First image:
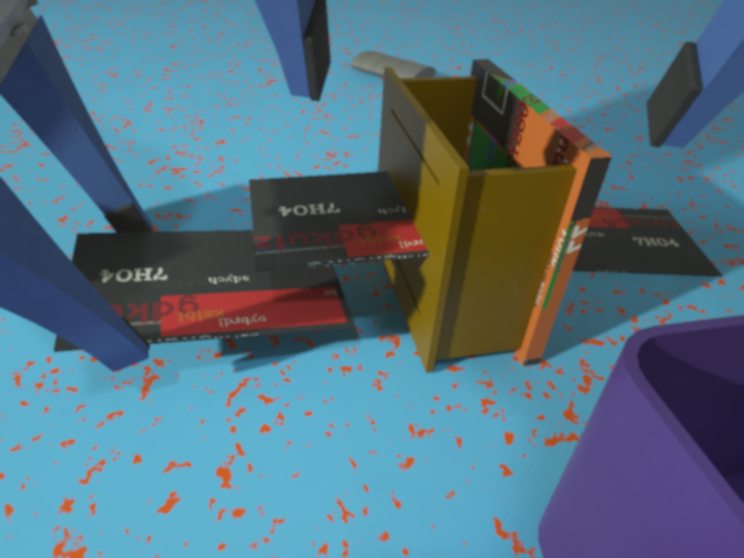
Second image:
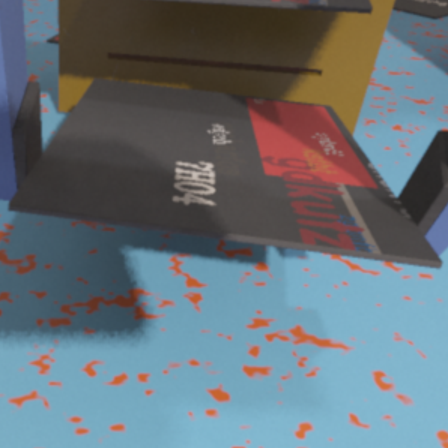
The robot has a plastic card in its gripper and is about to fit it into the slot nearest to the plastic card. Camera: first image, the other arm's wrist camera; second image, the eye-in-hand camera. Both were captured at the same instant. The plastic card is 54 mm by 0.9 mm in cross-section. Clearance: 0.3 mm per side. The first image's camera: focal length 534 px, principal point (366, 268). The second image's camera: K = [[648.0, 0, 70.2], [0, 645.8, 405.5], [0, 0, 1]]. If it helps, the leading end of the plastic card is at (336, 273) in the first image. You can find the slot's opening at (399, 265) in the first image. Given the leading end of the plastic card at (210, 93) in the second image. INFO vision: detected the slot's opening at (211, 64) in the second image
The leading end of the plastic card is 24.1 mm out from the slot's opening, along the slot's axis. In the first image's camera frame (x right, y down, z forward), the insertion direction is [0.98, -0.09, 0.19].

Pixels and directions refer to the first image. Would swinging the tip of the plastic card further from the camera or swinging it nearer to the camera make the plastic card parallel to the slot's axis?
Nearer
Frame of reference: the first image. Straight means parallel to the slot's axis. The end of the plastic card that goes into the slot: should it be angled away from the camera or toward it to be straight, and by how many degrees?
Toward the camera, 8°
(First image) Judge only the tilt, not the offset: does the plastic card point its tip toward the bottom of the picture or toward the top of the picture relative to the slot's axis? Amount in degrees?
Down, 3°
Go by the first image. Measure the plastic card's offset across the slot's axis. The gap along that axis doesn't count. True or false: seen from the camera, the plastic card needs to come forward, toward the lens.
False
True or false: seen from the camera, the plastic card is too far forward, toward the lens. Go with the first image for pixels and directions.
True
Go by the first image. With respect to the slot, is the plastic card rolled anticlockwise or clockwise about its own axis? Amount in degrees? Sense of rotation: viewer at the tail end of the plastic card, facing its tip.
Clockwise, 3°
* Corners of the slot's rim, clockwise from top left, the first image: (383, 224), (420, 311), (419, 314), (382, 228)
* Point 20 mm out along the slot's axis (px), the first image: (346, 270)
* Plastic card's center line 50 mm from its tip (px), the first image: (189, 279)
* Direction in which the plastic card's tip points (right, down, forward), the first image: [0.95, -0.04, 0.32]
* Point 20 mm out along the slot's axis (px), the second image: (204, 89)
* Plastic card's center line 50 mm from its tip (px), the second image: (214, 155)
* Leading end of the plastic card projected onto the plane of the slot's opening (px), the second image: (218, 62)
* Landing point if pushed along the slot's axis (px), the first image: (400, 266)
